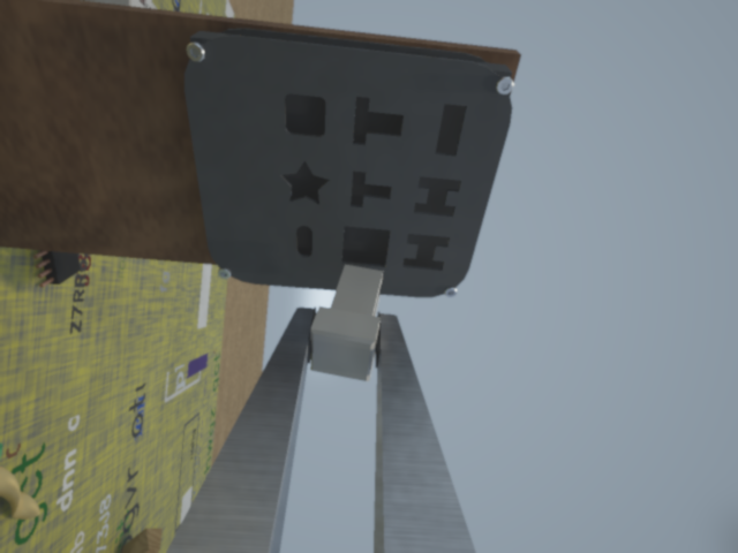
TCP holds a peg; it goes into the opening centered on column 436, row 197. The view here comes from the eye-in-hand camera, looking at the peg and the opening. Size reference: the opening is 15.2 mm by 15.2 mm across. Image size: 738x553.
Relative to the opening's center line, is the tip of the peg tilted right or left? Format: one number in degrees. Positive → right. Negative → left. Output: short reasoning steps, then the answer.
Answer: Tip at (362, 281)
30 mm back along its center line: (346, 336)
If it were straight, that would be at (360, 336)
The difference has a component of 13.5 px left
At about 2.92 px/mm, that's 13.5 / 2.92 = 4.6 mm
Its rear end leans asin(4.6 / 30) = 9° that way, so its tip points right
Final answer: 9
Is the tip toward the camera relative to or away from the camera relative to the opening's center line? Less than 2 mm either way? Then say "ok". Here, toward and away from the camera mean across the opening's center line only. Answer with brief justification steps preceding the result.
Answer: Tip at (362, 281), opening at (436, 197)
Gap along the axis ≈ 12.4 mm
Pushed straight in, it lands at (363, 262)
Its miss has a component of 60.8 px away from the camera
Scale that way ≈ 2.16 px/mm
Offset = 60.8 / 2.16 = 28.1 mm
Final answer: Away
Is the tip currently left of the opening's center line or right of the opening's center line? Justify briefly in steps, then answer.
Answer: Tip at (362, 281), opening at (436, 197)
Gap along the axis ≈ 12.4 mm
Pushed straight in, it lands at (363, 262)
Its miss has a component of 76.6 px left
Scale that way ≈ 2.56 px/mm
Offset = 76.6 / 2.56 = 29.9 mm
Final answer: Left
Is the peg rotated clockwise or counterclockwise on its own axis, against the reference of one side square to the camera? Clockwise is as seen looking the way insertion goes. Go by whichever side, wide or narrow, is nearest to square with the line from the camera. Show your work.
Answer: Across its tip, its midline runs from (345, 278) to (379, 284)
Square to the camera, that would run from (346, 276) to (379, 286)
So it's rolled about 8° counterclockwise
Final answer: Counterclockwise
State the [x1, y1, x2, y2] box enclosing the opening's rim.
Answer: [414, 176, 460, 216]
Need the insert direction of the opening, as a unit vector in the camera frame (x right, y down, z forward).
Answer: [0.01, -0.62, 0.78]
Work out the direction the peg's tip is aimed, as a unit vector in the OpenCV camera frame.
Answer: [0.16, -0.63, 0.76]
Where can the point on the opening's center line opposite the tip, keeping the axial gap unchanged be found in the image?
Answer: (440, 214)
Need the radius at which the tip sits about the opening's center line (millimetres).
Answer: 41.1 mm
